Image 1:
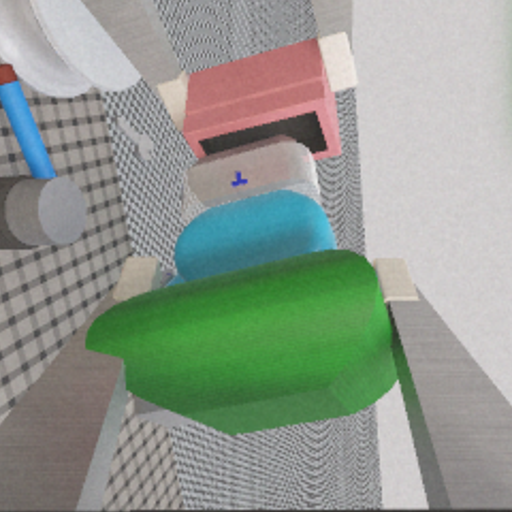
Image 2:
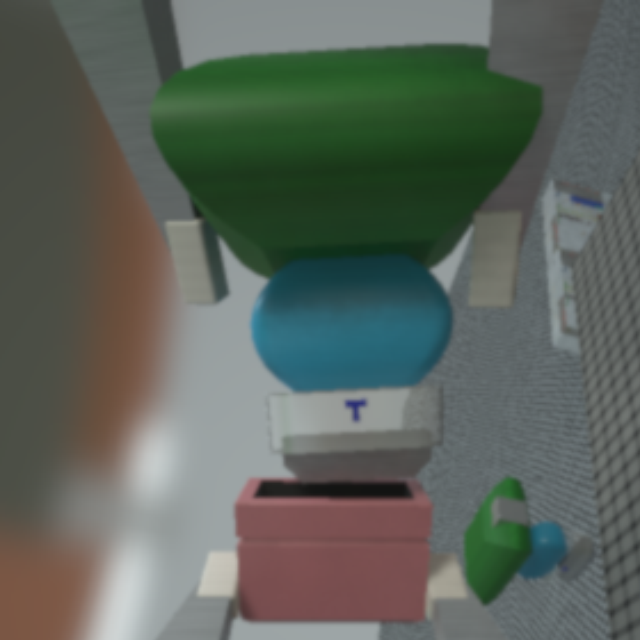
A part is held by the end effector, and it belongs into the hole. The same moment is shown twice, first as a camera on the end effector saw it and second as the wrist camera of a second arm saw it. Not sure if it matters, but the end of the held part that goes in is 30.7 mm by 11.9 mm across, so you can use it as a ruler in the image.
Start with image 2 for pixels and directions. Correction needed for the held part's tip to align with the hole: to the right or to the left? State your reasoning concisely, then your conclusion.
Leading end at (357, 477), hole at (333, 489)
Gap along the axis ≈ 2.8 mm
Pushed straight in, it lands at (357, 489)
Its miss has a component of 23.8 px to the right
Scale that way ≈ 4.55 px/mm
Offset = 23.8 / 4.55 = 5.2 mm
So: left

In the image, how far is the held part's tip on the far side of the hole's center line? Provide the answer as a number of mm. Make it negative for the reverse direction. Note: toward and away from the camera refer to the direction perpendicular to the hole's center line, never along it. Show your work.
Image 2: leading end at (357, 477), hole at (333, 489)
Image 1: leading end at (246, 156), hole at (264, 145)
Let g be the gap along the axis, d the offset away from image 2's camera, and s the offset to the right in image 2
s ≈ 5.2 mm
In image 2 it looks 2.6 mm out along the axis: 0.97 g + 0.26 d - 0.01 s = 2.6
In image 1 it looks 2.9 mm out along the axis: 0.7 g + 0.68 d + 0.21 s = 2.9
Solving: g = 2.8 mm, d = -0.2 mm
So: -0.2

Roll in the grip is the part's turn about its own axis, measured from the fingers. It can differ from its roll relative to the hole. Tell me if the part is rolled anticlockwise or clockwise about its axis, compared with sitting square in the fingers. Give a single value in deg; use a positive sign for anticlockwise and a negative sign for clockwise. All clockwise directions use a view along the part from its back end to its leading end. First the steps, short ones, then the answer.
Across its leading end, its midline runs from (304, 480) to (411, 474)
Square in the fingers, that would run from (307, 478) to (411, 477)
So it's rolled about 17° anticlockwise
So: 17

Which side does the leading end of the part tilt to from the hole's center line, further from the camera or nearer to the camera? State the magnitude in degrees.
7° nearer

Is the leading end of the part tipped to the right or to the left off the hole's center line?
right

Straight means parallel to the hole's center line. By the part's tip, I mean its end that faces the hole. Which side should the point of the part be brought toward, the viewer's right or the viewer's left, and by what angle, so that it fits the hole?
The viewer's left, 3°

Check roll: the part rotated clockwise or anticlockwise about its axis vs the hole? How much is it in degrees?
1° clockwise
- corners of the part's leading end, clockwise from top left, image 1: (201, 157), (281, 134), (290, 154), (213, 175)
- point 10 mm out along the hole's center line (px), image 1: (264, 171)
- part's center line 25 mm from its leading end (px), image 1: (254, 231)
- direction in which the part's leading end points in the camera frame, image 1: [-0.11, -0.87, 0.47]
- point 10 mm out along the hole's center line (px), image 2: (334, 443)
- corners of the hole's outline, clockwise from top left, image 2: (260, 480), (406, 481), (415, 499), (251, 498)
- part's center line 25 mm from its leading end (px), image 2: (352, 357)
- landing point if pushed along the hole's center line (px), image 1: (246, 148)
